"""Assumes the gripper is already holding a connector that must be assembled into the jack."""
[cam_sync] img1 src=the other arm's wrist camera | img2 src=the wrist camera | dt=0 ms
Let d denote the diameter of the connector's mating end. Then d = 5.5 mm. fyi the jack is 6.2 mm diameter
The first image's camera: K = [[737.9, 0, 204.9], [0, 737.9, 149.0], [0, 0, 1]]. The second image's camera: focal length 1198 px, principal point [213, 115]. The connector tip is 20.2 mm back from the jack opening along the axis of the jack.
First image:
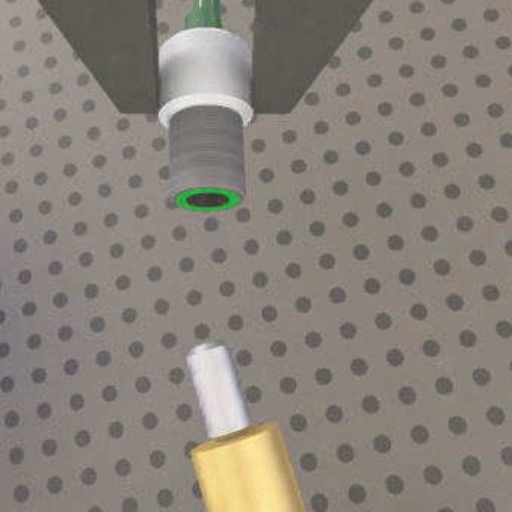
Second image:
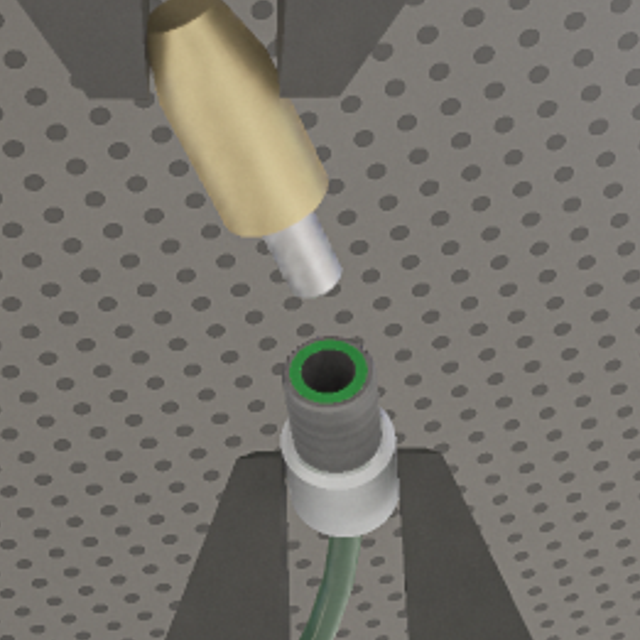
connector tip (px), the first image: [205, 343]
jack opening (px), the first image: [207, 200]
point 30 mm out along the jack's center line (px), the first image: [212, 433]
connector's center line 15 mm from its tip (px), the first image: [244, 472]
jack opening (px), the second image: [328, 371]
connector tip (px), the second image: [318, 283]
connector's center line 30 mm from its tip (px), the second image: [190, 32]
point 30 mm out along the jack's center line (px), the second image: [301, 177]
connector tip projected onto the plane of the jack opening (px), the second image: [335, 407]
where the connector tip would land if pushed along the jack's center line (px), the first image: [202, 187]

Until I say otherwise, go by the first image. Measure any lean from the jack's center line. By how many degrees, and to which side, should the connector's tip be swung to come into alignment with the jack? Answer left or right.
16.3 degrees, right

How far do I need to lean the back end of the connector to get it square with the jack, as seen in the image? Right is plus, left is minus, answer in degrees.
-16.3°

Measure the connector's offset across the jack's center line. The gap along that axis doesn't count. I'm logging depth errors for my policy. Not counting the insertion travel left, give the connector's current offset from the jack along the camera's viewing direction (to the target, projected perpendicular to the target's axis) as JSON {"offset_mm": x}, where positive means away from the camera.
{"offset_mm": -5.0}

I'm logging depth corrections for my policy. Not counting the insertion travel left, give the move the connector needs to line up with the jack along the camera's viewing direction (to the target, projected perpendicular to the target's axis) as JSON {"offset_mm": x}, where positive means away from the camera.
{"offset_mm": 5.0}

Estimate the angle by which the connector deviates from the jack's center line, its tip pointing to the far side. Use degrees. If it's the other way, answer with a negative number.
-8.6
